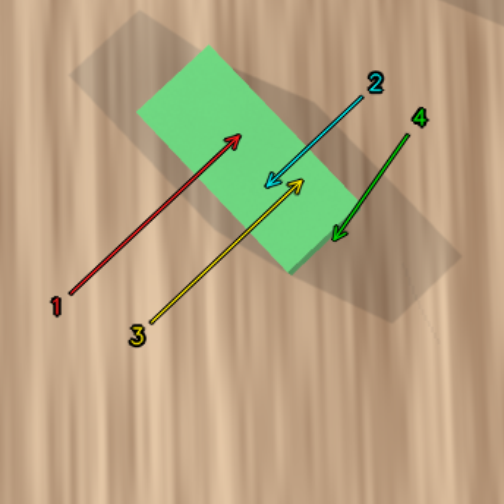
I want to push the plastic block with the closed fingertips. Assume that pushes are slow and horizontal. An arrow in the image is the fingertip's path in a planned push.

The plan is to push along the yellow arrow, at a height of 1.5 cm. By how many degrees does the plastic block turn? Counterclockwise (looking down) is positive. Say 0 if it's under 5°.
44
